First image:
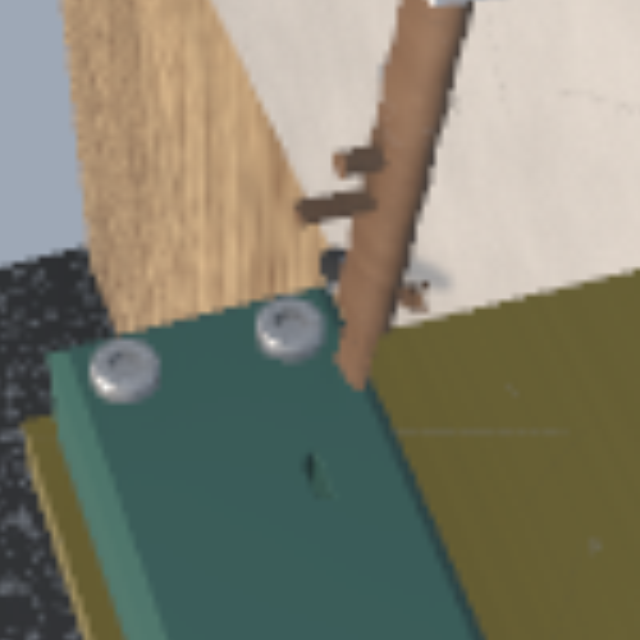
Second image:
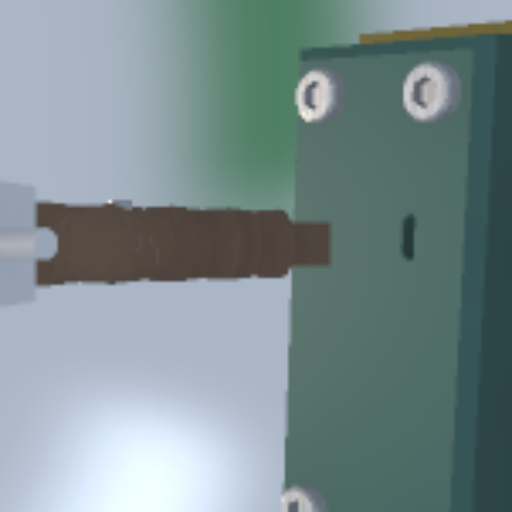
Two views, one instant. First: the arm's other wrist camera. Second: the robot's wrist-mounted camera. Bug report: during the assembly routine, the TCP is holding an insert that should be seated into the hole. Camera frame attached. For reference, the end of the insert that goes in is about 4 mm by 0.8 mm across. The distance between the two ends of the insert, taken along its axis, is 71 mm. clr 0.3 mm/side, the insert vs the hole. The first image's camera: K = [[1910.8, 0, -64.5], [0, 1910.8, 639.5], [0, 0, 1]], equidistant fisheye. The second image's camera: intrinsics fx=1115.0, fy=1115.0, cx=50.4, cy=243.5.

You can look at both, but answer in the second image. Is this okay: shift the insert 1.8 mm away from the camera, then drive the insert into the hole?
No. Swing the insert's rear end 8 degrees away from the camera, pivoting on its tip. Twist it 5 degrees clockwise, as seen from its rear end. Then make that move, and push it straight in.
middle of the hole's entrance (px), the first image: (317, 477)
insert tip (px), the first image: (348, 373)
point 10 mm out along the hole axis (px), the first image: (323, 404)
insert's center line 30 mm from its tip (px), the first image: (422, 64)
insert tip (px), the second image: (327, 244)
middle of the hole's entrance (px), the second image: (407, 237)
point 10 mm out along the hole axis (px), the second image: (338, 240)
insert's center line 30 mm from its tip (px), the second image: (93, 244)
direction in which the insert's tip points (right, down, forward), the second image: [0.76, 0.00, 0.65]
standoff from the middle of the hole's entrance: 13.4 mm
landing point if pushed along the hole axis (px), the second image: (422, 239)
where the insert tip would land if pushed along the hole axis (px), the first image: (338, 472)
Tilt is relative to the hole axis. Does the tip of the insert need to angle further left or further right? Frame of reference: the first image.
Further right
